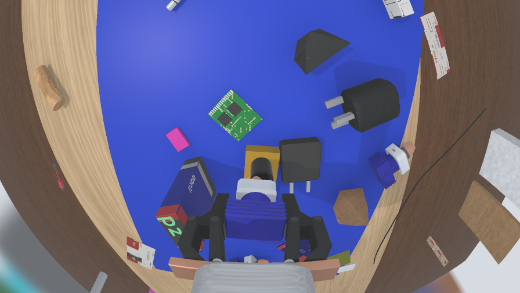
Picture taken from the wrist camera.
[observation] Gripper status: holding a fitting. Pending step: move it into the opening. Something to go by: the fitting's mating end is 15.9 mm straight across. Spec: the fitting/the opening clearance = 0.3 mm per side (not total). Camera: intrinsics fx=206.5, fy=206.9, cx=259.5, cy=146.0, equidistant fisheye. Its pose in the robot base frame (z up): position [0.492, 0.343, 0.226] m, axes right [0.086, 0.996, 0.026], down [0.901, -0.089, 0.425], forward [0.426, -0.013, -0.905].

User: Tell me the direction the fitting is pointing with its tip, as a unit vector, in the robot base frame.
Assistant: [0.00, 0.03, -1.00]
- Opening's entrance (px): [261, 180]
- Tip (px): [256, 179]
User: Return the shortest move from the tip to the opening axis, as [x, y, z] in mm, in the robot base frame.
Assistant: [1.7, 5.0, 0.0]
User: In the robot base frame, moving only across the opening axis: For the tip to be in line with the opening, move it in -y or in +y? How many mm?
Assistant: +y, 5 mm
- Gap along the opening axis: 0 mm
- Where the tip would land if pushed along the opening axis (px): [256, 179]
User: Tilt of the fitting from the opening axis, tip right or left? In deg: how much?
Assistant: Right, 1°
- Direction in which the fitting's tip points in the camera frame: [0.00, -0.42, 0.91]
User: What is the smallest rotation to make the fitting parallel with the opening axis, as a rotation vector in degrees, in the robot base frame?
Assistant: [-1, 0, 0]
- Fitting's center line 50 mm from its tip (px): [255, 220]
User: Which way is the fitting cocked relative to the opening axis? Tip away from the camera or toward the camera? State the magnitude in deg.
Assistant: 0°
